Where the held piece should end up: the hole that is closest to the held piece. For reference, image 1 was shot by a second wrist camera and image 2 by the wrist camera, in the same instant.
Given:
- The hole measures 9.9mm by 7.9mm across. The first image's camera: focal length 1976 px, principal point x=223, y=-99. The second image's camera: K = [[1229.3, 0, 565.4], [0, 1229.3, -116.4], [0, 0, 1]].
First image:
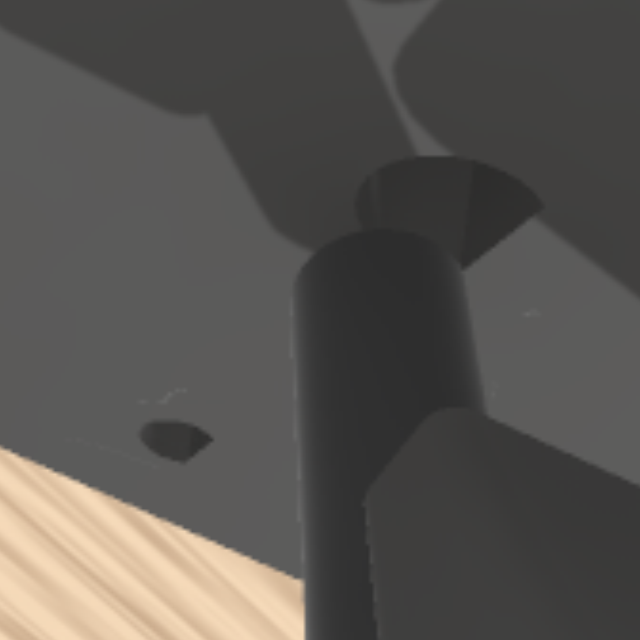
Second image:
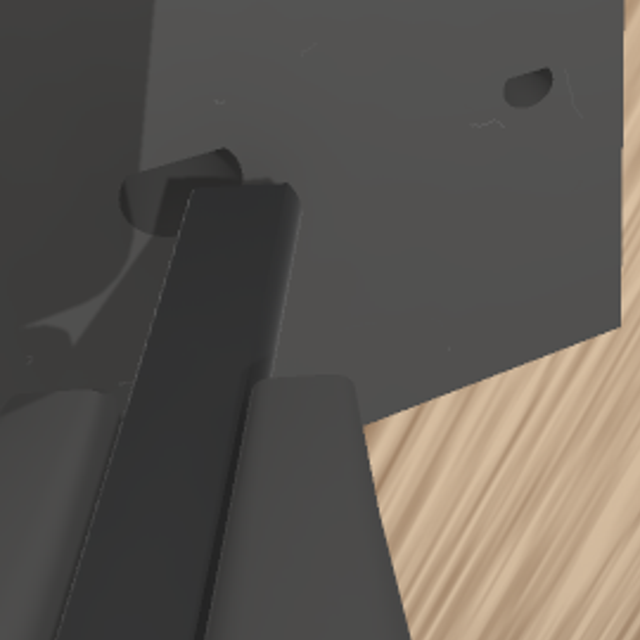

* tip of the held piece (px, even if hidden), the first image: x=379, y=295
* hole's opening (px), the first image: x=451, y=217
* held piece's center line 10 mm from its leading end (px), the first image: x=394, y=432
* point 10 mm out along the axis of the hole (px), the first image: x=426, y=388
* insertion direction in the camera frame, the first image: [0.20, -0.70, 0.69]
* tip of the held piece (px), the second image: x=246, y=205
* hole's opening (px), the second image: x=182, y=189
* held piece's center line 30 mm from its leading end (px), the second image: x=162, y=551
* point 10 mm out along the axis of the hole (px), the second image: x=204, y=272
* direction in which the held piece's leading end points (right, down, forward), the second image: [-0.06, -0.47, 0.88]
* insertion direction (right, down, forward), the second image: [-0.42, -0.44, 0.80]
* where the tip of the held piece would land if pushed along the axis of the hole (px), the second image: x=238, y=182
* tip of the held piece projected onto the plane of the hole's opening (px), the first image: x=387, y=247
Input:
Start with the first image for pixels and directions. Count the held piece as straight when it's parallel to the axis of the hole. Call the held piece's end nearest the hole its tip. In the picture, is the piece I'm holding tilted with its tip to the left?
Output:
Yes
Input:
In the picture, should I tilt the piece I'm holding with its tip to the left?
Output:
No
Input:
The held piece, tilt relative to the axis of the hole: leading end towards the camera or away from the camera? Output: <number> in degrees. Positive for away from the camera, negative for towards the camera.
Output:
19
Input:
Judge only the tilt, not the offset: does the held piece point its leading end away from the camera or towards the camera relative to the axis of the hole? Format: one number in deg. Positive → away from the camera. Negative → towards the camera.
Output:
19
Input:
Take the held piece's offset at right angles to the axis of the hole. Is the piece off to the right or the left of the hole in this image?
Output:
The left
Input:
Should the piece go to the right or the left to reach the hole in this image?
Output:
The right
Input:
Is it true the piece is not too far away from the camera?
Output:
No
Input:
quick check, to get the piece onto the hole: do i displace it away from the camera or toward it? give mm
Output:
toward the camera, 3.5 mm
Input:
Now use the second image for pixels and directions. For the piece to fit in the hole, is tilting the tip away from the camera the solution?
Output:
No
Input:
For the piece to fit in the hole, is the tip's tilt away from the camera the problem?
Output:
Yes
